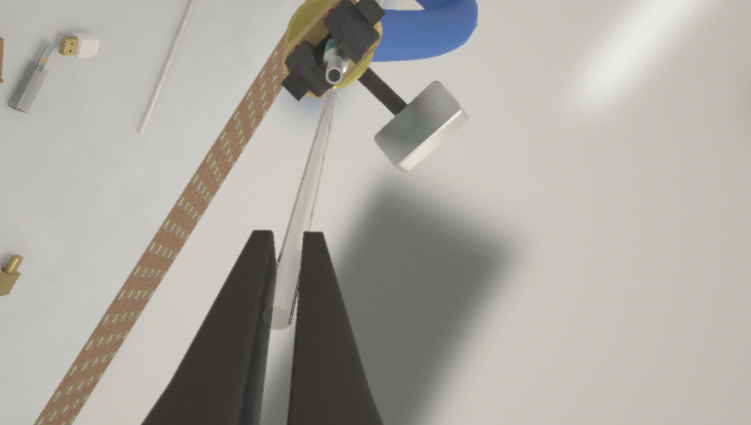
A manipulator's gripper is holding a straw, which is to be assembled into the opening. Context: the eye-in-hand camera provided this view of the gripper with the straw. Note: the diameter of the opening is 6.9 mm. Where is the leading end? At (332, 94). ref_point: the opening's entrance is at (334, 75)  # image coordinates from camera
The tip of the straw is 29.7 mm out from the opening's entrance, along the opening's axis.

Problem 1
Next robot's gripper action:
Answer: Swing the straw's tail end 2° to the right, pivoting on its leading end. Move the straw 2 mm toward the top of the picture. Then guide it straight in.
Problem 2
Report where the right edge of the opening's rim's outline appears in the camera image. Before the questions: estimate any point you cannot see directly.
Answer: (340, 75)
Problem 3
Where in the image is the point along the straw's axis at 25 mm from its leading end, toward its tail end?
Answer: (329, 108)
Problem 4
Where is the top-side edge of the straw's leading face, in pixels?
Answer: (332, 88)
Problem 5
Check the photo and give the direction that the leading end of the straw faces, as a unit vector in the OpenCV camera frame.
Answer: [0.10, -0.49, 0.87]
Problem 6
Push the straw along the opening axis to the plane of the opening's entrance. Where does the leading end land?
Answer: (334, 79)
